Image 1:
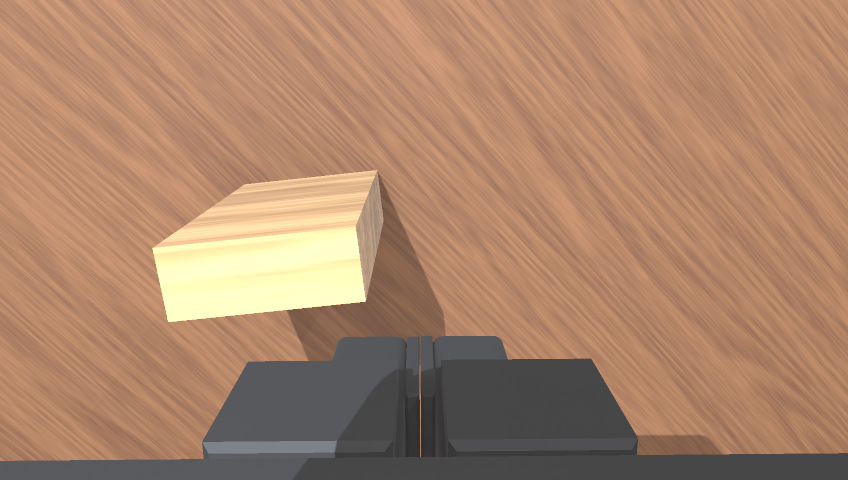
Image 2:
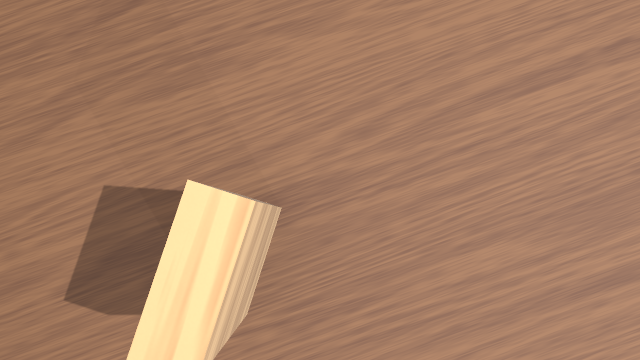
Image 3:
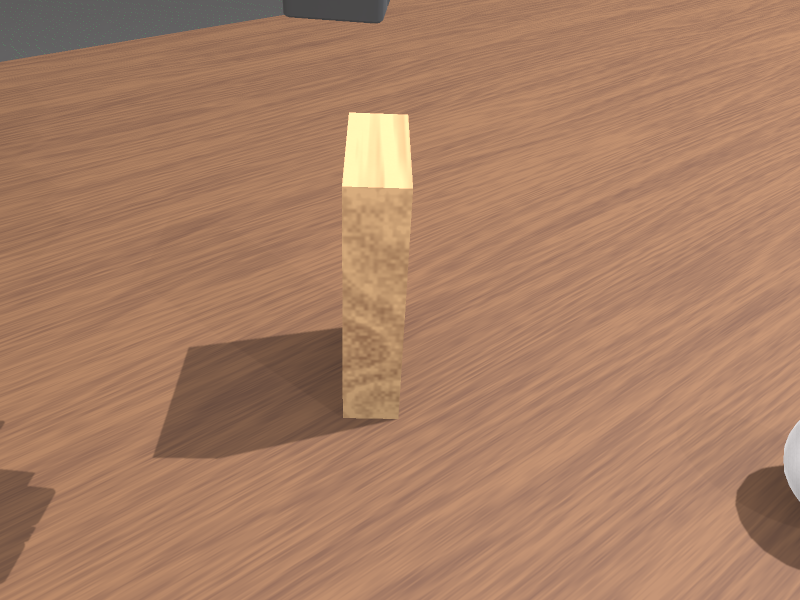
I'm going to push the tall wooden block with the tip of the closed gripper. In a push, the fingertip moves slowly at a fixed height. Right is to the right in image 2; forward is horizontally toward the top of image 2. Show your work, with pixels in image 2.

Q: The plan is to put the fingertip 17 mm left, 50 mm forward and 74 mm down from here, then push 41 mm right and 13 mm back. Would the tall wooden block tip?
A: Center of mass: (224, 263)
Path: (87, 235) to (212, 275)
The push is 82 mm up, and the edge of the base is 11 mm past the center of mass.
Tipping takes table friction over about 0.1, and most tables have more.
Answer: Yes.
